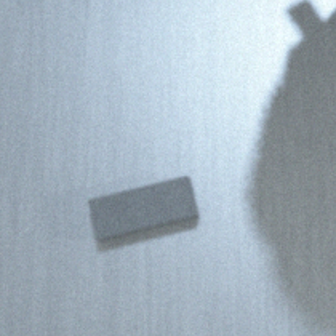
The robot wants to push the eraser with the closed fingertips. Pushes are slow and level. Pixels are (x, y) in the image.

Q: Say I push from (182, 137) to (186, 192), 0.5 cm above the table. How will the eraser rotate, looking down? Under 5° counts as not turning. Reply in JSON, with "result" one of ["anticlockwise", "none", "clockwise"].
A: {"result": "clockwise"}
